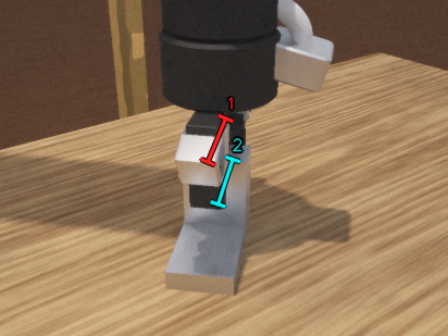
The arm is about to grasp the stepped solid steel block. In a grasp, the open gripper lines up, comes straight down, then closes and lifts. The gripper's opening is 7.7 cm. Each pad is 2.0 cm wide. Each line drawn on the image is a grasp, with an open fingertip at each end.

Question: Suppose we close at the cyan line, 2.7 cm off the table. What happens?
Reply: A finger hits the stepped solid steel block on the way in.
